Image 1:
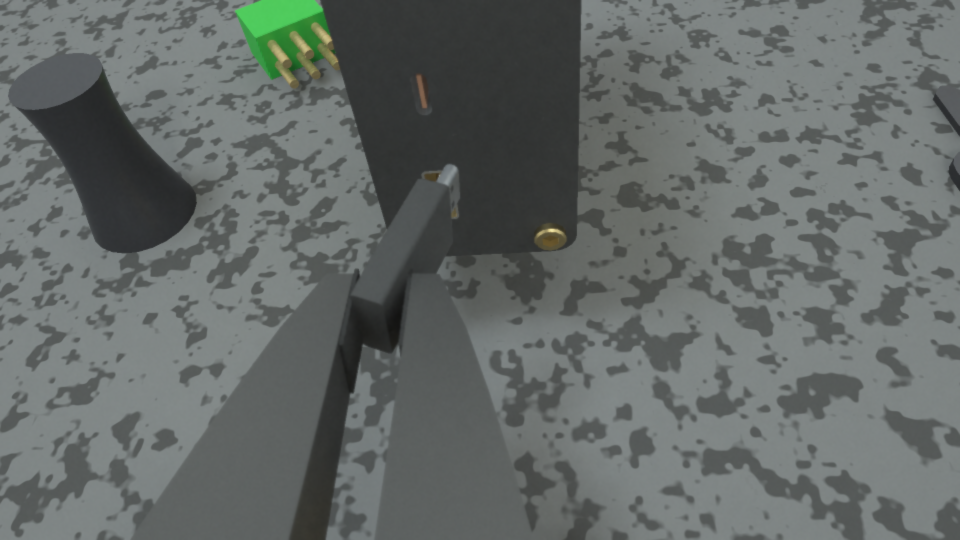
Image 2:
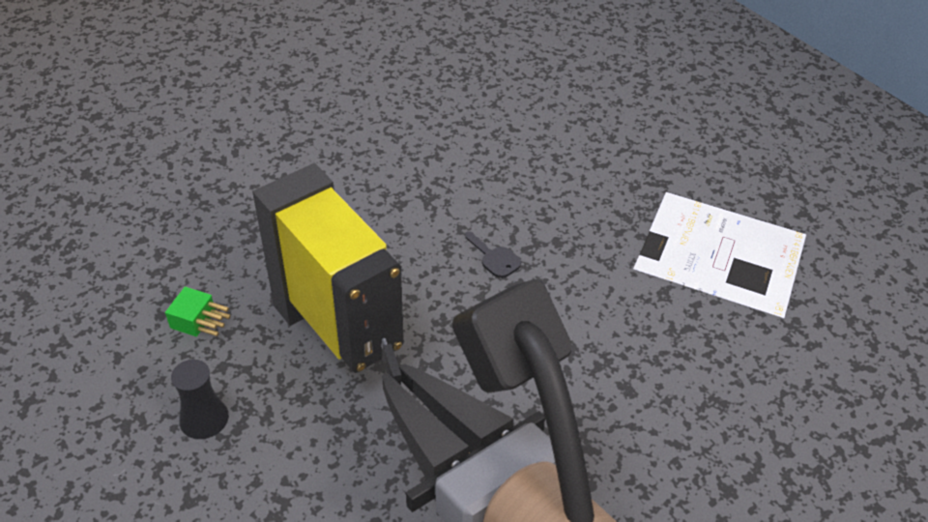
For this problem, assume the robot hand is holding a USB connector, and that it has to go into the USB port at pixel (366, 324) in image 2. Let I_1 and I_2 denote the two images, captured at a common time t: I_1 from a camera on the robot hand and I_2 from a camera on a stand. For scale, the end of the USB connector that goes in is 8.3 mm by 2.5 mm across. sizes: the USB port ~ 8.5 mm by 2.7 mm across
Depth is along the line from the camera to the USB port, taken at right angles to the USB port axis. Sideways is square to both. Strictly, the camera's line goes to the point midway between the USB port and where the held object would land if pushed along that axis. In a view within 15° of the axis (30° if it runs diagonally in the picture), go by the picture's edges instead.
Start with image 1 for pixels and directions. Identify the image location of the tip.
(453, 181)
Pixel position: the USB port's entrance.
(421, 94)
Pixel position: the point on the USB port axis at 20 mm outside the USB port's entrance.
(412, 177)
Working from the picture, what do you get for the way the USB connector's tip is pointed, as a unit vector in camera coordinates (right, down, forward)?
[0.36, -0.74, 0.57]
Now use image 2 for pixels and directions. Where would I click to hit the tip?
(383, 342)
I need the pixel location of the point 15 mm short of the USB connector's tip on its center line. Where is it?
(389, 361)
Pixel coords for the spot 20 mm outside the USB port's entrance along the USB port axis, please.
(385, 345)
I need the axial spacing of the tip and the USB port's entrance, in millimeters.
10.8
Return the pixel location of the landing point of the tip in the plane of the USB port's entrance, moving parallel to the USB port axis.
(373, 331)
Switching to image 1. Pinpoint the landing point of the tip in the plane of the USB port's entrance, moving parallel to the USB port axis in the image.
(455, 139)
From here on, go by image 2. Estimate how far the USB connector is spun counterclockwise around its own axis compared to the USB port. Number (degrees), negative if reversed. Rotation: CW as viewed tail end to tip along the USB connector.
-5
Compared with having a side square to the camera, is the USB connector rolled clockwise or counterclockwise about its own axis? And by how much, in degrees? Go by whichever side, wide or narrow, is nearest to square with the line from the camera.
Unclear from this view: somewhere between 30° clockwise and 2° counterclockwise. A closer look or another angle would help.
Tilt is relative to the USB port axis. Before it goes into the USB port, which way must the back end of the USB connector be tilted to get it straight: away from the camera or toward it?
The back end must be tilted 9° away from the camera.
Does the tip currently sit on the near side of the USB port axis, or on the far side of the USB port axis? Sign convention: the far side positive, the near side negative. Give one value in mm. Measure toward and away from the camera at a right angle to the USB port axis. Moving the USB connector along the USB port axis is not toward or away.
11.0
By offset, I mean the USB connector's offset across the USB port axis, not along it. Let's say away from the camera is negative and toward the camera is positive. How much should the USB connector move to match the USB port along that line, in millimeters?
+11.0 mm
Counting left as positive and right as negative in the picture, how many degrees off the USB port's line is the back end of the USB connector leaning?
18°
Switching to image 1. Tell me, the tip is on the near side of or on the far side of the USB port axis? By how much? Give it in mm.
9.0 mm to the far side
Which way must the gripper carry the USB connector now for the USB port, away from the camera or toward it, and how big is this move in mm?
Toward the camera, 9.0 mm.
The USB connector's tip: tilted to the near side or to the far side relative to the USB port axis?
Near side
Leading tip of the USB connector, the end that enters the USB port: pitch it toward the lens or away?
Away
